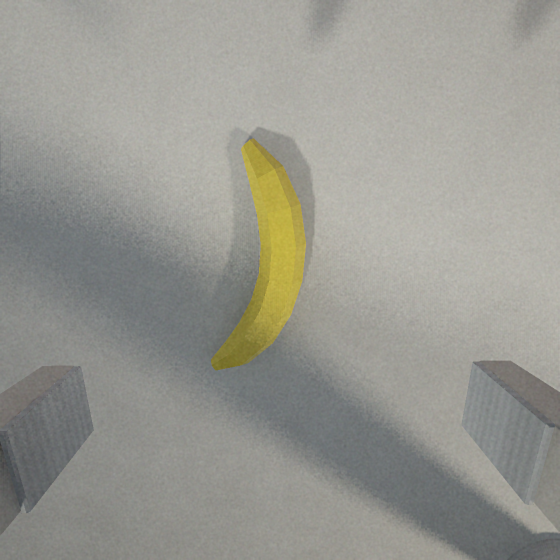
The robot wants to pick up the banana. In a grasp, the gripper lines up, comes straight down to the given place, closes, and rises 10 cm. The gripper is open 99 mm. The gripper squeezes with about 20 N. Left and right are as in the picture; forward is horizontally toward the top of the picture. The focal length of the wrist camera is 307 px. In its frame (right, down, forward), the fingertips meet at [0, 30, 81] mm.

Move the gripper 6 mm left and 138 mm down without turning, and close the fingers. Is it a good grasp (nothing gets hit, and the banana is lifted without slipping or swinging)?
Yes.

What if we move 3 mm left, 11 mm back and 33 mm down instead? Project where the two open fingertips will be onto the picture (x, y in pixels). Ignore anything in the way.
[136, 367] and [401, 364]

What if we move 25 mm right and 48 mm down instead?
[219, 323] and [457, 320]

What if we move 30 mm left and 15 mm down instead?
[18, 367] and [339, 363]

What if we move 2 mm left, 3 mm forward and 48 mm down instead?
[150, 318] and [392, 315]
